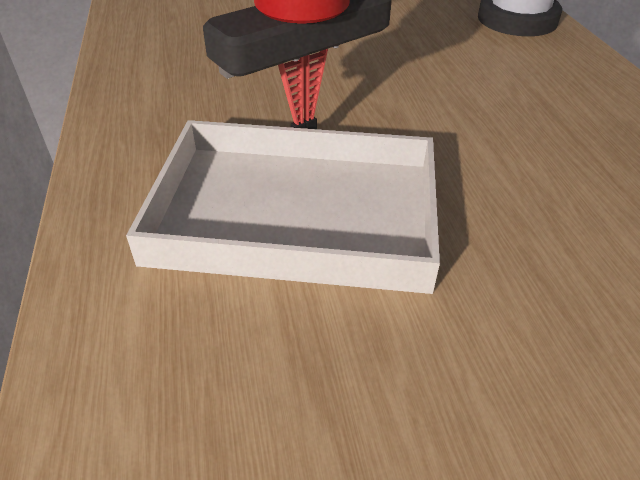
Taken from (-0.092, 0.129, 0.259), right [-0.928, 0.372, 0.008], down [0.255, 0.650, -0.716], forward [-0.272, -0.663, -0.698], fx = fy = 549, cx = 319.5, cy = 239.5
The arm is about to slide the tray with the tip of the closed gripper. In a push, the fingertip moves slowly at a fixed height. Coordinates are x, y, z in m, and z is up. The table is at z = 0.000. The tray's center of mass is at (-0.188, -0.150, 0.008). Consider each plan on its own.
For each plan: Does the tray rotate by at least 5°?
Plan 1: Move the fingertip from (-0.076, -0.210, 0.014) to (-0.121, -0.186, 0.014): No.
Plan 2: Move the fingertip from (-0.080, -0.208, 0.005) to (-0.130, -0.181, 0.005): No.
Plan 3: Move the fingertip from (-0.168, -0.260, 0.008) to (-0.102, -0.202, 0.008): Yes.
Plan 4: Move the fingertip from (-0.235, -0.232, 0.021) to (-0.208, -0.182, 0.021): No.
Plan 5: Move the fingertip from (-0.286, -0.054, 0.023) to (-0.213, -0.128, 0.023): No.
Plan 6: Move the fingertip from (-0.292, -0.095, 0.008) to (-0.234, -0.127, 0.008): No.
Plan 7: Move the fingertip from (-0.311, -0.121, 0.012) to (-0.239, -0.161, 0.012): Yes.
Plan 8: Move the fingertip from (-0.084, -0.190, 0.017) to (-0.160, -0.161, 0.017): No.
